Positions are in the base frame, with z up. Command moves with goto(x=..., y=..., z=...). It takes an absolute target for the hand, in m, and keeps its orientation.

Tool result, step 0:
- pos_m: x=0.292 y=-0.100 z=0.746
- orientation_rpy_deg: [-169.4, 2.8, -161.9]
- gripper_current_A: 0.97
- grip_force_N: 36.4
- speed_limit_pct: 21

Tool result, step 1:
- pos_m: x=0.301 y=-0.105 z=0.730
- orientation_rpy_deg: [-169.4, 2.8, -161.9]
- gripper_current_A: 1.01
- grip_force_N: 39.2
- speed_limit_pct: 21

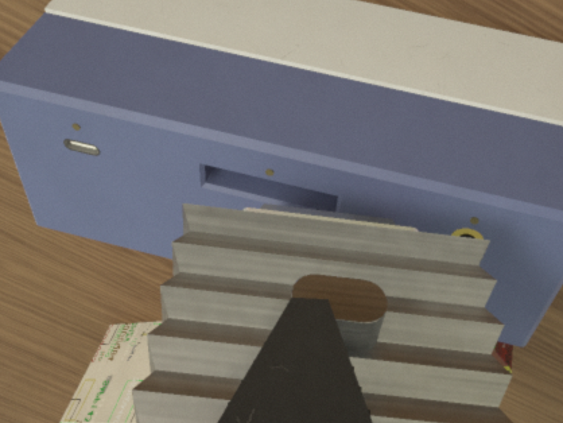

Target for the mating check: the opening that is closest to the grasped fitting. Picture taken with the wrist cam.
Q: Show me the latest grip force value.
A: 39.2 N
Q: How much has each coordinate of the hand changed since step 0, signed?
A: x=0.009 y=-0.005 z=-0.016
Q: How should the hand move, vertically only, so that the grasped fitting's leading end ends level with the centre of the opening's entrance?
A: goto(x=0.301, y=-0.105, z=0.726)
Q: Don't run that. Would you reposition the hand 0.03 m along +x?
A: goto(x=0.331, y=-0.105, z=0.730)
